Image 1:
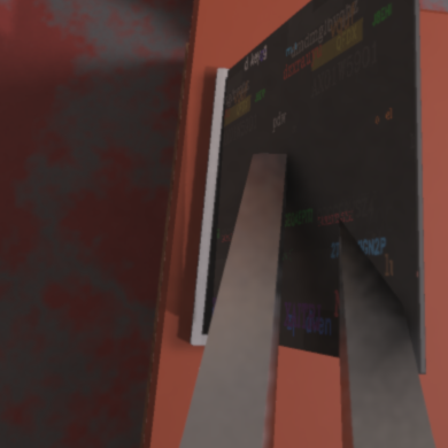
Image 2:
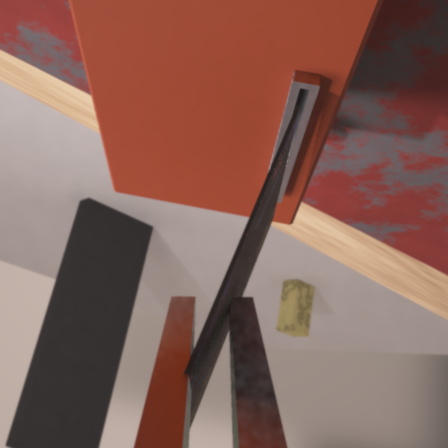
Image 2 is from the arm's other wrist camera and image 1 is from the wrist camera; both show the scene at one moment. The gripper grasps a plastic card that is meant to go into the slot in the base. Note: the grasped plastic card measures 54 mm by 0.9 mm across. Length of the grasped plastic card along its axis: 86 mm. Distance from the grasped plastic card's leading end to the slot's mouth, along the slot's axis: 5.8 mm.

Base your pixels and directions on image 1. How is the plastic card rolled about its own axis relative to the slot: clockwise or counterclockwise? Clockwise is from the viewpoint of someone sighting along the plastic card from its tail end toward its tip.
Counterclockwise

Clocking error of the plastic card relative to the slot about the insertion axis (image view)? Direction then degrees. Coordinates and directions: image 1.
CCW 2.1 deg

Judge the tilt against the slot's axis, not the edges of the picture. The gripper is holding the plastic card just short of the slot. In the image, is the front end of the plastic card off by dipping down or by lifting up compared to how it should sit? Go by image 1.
up
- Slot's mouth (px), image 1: (219, 198)
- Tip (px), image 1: (221, 194)
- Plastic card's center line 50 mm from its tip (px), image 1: (307, 163)
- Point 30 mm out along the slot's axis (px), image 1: (231, 173)
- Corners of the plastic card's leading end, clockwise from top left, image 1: (227, 76), (230, 77), (215, 324), (211, 324)
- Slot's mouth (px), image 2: (286, 152)
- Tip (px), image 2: (283, 170)
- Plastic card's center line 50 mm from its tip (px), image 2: (214, 340)
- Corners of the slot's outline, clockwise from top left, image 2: (300, 88), (309, 90), (275, 198), (268, 197)
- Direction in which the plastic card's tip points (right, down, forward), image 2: [0.37, -0.80, 0.48]
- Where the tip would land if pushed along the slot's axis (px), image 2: (286, 152)
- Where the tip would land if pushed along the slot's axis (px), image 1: (219, 198)
